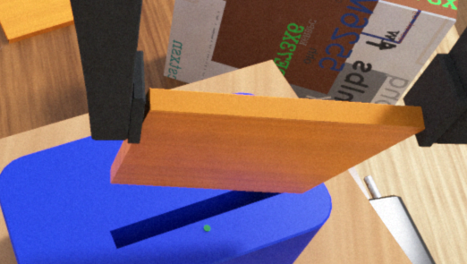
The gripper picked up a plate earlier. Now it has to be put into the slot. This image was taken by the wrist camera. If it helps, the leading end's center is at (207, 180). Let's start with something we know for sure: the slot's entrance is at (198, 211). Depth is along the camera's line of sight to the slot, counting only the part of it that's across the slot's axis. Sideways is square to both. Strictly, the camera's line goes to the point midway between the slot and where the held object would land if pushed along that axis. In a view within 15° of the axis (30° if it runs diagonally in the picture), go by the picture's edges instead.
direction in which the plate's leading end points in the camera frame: [-0.10, 0.31, 0.94]
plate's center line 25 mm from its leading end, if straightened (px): (224, 127)
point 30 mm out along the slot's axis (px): (216, 158)
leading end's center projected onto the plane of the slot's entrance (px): (197, 211)
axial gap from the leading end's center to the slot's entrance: 18 mm
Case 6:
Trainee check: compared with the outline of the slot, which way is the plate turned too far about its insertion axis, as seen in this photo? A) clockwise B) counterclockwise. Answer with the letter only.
A
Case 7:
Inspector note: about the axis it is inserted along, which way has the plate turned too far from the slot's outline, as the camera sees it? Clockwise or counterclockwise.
clockwise
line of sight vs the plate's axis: 23°
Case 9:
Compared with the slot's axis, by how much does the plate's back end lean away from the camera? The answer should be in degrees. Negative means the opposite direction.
-11
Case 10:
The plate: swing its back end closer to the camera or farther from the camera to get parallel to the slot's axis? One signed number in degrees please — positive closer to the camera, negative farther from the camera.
-11
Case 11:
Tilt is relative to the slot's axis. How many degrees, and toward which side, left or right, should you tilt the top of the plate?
11 degrees, left
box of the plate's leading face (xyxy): [110, 167, 301, 194]
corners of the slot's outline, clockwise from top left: (109, 231), (274, 176), (284, 192), (116, 249)
